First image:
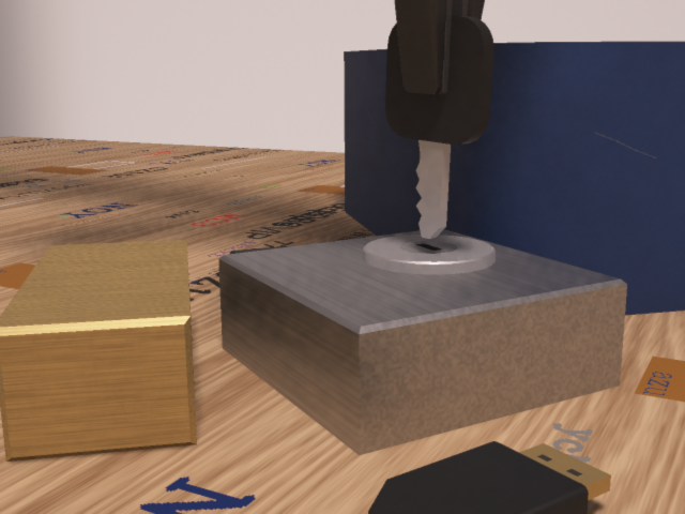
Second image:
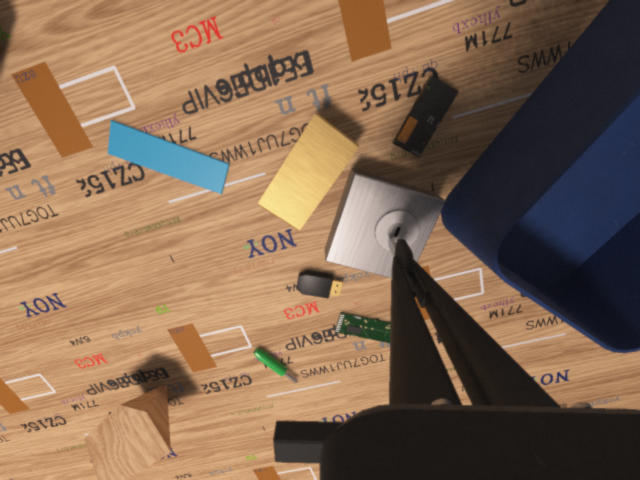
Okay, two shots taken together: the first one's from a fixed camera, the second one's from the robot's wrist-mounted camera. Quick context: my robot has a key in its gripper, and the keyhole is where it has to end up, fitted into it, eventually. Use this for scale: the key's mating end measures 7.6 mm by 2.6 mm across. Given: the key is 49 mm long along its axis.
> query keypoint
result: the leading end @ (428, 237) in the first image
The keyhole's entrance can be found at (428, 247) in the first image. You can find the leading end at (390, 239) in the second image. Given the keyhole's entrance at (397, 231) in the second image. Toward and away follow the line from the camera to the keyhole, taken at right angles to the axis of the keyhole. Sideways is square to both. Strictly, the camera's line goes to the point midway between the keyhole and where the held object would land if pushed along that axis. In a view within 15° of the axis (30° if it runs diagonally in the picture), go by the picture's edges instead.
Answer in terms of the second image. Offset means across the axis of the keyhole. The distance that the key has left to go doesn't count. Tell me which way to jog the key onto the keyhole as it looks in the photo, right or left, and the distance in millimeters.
Right, 6.9 millimeters

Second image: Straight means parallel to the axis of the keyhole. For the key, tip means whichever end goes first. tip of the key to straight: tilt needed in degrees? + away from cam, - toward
+2.0°

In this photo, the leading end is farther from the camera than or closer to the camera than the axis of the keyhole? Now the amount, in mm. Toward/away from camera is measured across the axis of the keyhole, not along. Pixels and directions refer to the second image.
Farther, 0.6 mm

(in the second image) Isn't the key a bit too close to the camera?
No

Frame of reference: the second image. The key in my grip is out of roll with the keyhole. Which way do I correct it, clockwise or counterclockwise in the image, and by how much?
Clockwise, by 15.3°.

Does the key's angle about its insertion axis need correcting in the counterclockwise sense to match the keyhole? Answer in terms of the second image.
No.
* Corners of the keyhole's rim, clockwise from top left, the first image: (414, 244), (424, 243), (443, 249), (433, 251)
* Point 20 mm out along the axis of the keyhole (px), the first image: (430, 163)
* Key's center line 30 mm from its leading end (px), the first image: (435, 105)
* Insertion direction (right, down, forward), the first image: [0.01, 0.97, 0.23]
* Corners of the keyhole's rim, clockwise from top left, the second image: (397, 226), (401, 227), (397, 237), (393, 236)
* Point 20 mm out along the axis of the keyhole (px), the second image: (404, 243)
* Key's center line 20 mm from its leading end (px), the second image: (396, 253)
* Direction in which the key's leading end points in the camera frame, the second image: [0.01, -0.42, 0.91]
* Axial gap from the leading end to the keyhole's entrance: 3.9 mm
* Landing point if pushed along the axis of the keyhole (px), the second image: (389, 237)
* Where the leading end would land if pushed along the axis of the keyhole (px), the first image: (428, 253)
